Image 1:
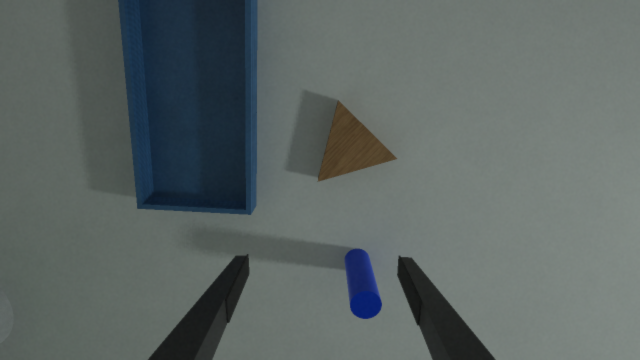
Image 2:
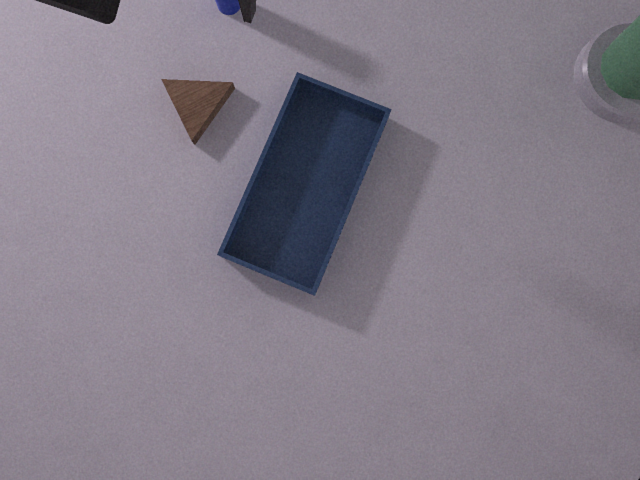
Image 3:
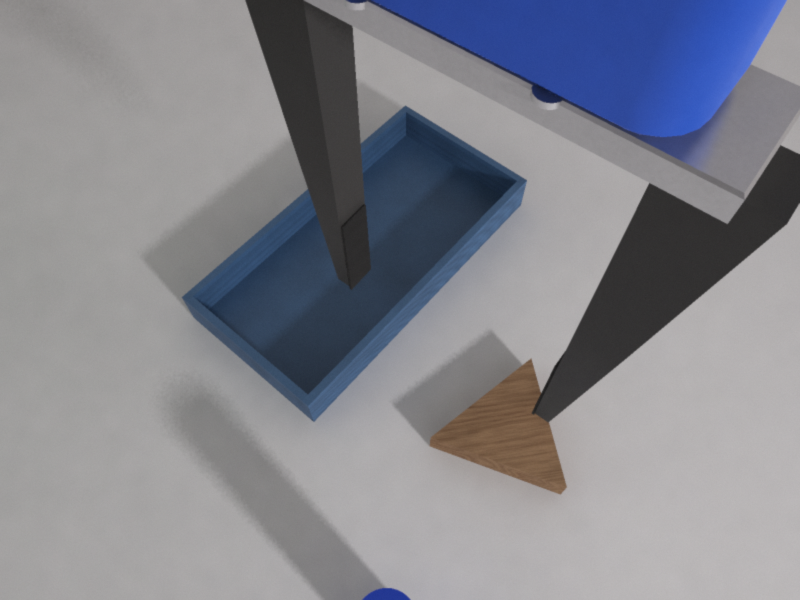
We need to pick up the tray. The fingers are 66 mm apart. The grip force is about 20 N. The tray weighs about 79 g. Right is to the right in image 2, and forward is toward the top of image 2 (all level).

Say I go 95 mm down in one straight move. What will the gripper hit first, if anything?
Nothing
